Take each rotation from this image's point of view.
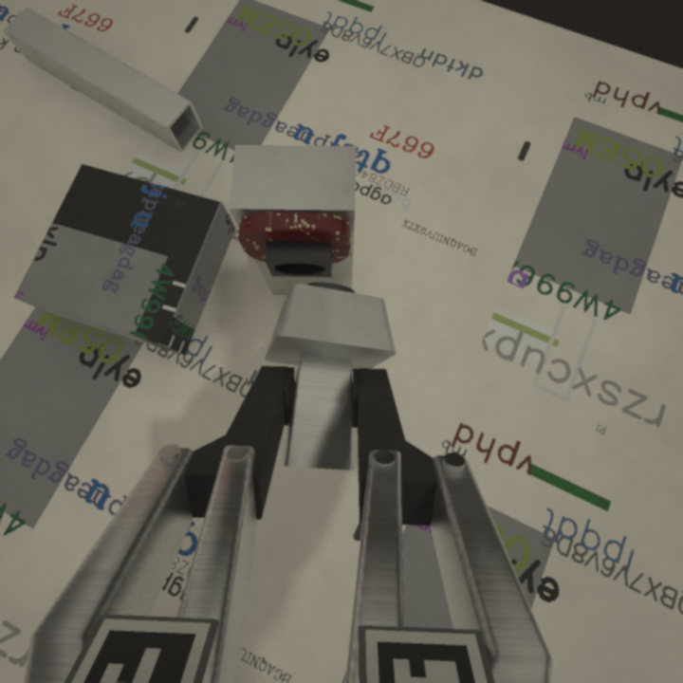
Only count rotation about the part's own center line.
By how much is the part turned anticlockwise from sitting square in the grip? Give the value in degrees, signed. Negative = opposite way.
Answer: -16
